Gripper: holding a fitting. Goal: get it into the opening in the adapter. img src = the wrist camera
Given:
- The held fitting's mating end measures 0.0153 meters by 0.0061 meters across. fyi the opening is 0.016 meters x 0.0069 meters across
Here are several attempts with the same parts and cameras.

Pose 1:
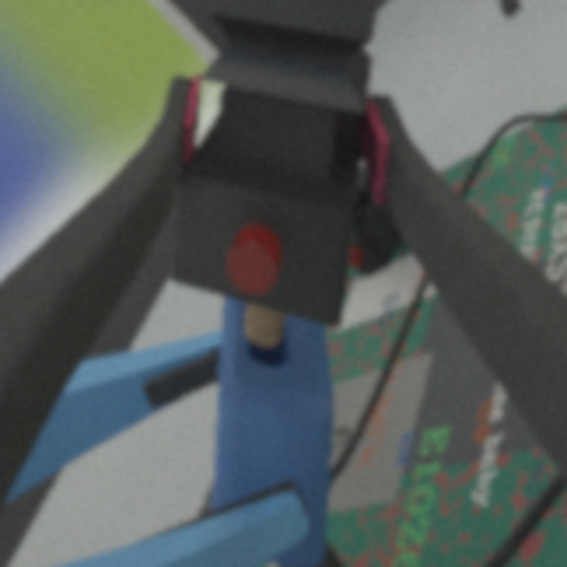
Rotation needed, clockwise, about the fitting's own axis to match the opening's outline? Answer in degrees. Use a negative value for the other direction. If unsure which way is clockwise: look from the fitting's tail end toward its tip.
-11

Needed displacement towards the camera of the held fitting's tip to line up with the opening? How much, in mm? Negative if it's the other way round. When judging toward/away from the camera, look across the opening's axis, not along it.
-3.8

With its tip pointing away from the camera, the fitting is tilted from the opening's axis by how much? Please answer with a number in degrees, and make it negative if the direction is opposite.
0

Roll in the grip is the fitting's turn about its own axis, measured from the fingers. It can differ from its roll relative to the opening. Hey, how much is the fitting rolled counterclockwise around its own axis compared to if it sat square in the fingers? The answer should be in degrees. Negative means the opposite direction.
-11
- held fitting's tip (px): (268,315)
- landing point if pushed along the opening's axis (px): (266,345)

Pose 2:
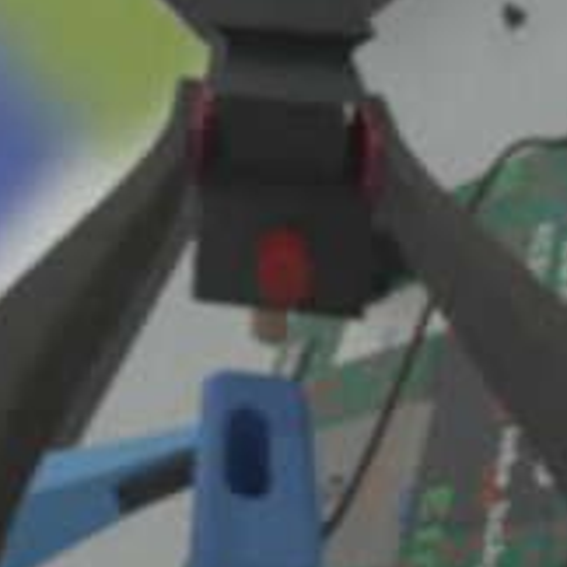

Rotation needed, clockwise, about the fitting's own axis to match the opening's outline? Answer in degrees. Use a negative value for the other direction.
0

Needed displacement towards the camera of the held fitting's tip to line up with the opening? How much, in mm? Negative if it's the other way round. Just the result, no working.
13.4

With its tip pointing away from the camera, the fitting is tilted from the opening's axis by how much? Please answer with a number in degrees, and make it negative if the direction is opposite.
0

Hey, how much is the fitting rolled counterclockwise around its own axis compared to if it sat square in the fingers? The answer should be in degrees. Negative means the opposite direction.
0
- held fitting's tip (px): (267,314)
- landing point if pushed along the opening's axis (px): (263,381)
